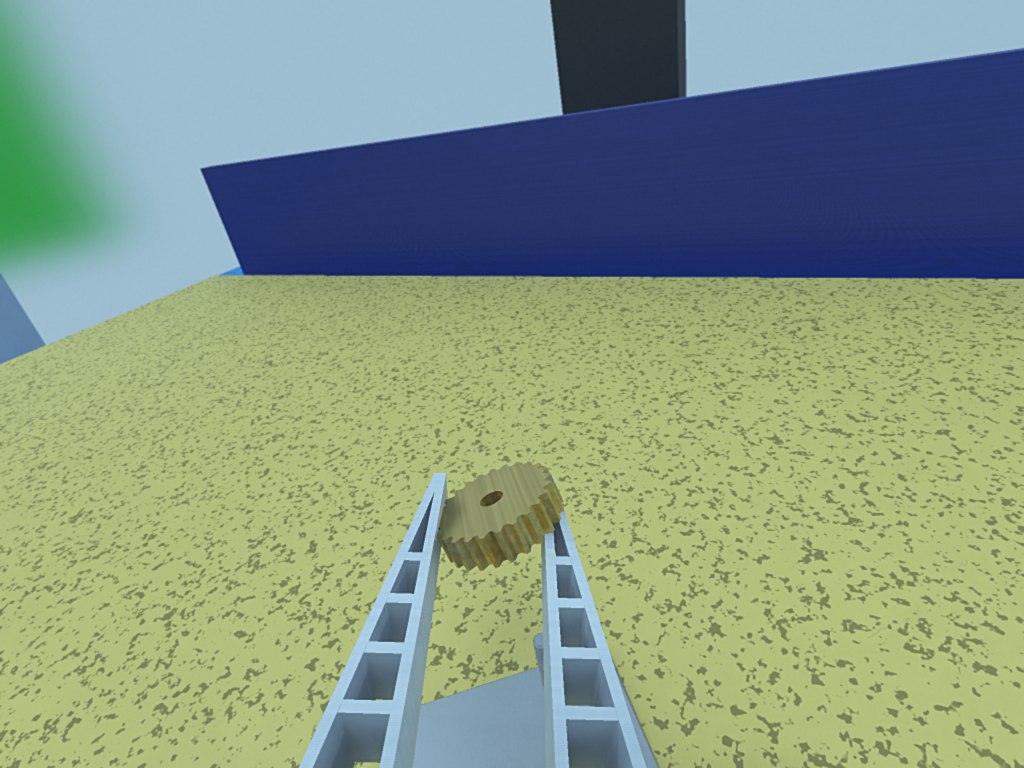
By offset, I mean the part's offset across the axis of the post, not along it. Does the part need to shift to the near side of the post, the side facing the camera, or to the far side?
far

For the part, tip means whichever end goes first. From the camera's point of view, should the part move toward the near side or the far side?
Toward the far side.

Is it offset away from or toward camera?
Toward

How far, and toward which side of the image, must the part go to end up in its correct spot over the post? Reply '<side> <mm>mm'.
right 3.0mm

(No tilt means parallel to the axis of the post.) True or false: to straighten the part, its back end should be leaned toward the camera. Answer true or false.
true

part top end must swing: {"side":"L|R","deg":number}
{"side":"R","deg":12.4}
